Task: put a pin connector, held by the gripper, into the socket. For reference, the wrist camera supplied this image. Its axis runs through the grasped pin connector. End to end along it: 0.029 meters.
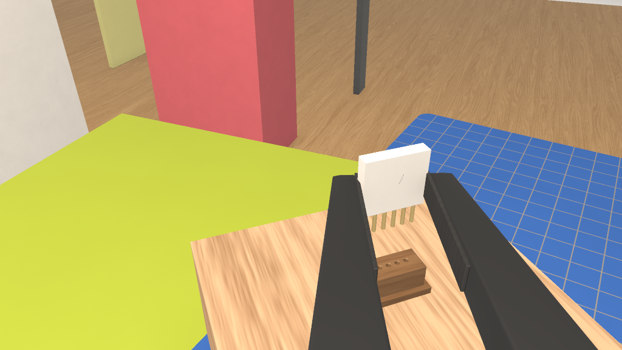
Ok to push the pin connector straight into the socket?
Yes. It's lined up and straight, so slide it straight in.
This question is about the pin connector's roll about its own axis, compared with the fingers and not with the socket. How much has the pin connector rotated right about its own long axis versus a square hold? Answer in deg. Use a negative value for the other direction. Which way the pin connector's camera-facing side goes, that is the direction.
18.6
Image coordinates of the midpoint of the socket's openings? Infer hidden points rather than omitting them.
[384, 266]
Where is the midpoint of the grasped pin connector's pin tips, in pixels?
[387, 227]
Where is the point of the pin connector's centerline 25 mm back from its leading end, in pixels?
[394, 162]
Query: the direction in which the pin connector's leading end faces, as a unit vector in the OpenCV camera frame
[0.01, 0.84, 0.54]
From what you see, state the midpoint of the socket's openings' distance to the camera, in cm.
17.6 cm
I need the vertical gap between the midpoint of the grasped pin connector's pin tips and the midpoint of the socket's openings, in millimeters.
17 mm
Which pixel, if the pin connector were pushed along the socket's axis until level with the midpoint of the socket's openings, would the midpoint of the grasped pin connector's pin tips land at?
[384, 266]
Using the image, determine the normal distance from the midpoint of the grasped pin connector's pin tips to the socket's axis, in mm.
0 mm
